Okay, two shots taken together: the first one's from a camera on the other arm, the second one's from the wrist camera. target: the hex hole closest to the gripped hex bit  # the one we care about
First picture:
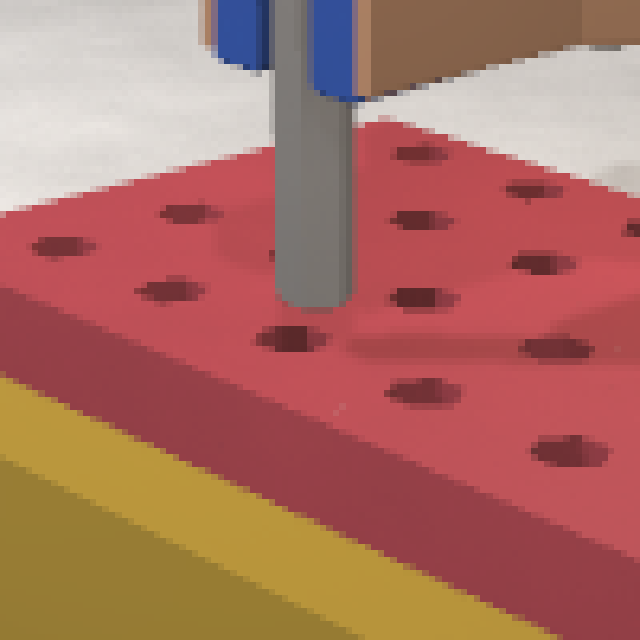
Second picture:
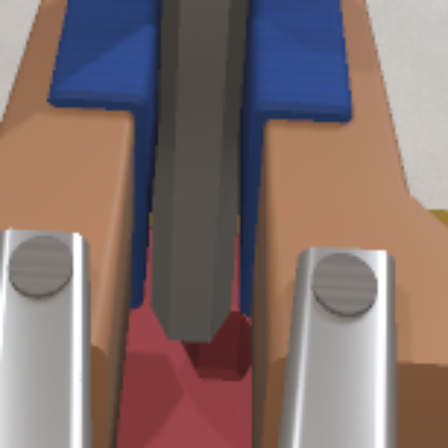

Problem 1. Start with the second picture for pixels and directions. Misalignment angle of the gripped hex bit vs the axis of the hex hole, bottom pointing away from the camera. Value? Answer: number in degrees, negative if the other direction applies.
-2.2
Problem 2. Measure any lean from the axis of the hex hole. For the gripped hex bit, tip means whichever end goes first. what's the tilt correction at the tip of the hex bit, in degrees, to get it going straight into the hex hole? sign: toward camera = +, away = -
-2.2°
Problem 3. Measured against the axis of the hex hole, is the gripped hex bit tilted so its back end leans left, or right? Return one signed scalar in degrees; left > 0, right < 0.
+1.0
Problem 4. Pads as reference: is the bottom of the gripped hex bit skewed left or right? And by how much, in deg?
0.0°
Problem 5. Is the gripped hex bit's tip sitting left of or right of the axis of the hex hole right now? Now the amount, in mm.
left, 3.9 mm
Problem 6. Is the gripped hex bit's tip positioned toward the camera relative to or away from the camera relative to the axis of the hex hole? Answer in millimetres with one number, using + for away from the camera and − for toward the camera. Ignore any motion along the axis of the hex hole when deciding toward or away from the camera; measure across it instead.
-0.4
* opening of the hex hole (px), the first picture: x=293, y=339
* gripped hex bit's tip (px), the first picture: x=316, y=298
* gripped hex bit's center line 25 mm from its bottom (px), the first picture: x=313, y=99
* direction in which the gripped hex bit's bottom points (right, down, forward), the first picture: [0.02, 0.88, 0.47]
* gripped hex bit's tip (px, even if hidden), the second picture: x=190, y=310
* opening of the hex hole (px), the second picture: x=221, y=344
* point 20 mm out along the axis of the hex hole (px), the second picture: x=231, y=232
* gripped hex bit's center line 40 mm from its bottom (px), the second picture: x=202, y=49
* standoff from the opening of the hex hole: 6.2 mm
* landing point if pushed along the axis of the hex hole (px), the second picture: x=188, y=344
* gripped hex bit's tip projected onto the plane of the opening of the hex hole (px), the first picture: x=316, y=347
